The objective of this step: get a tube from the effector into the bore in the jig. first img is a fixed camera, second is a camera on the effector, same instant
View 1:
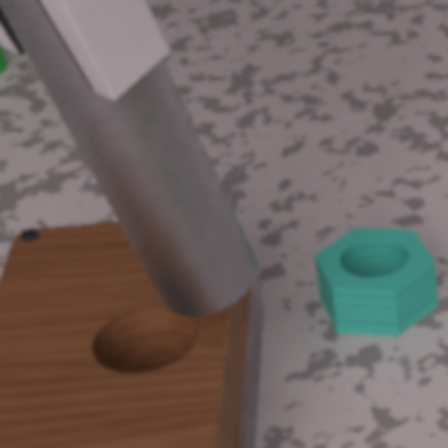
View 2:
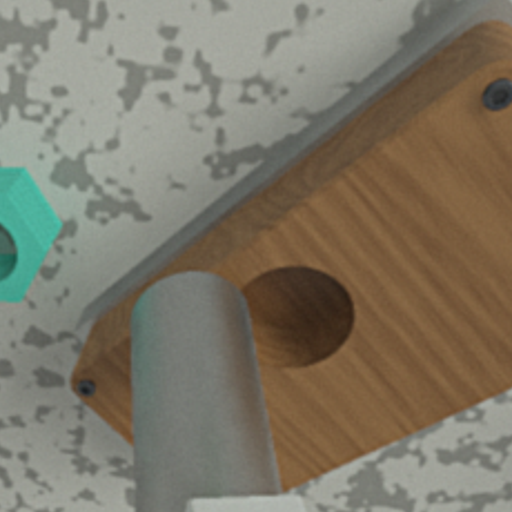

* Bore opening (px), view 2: (290, 319)
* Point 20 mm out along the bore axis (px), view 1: (129, 274)
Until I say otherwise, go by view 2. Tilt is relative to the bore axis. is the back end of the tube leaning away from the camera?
yes
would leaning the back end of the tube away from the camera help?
no
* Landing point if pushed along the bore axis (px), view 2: (192, 308)
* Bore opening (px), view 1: (145, 339)
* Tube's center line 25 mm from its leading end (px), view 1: (173, 207)
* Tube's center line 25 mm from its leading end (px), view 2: (196, 394)
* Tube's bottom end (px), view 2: (188, 321)
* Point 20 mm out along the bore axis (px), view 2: (284, 371)
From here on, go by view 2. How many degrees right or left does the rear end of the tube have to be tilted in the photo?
13° left.
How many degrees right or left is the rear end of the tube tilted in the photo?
13° right.
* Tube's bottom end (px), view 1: (210, 280)
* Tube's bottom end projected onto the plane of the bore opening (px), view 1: (213, 298)
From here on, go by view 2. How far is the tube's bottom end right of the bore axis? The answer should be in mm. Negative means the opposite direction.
-22.4
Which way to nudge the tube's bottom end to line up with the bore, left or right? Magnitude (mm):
22.4 mm right
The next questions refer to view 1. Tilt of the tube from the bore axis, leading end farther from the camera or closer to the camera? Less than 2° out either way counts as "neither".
Farther
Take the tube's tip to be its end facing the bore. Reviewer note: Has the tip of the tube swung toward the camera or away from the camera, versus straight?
The tip has swung 3° away from the camera.
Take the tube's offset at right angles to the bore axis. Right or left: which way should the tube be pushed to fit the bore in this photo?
It should be pushed to the left.
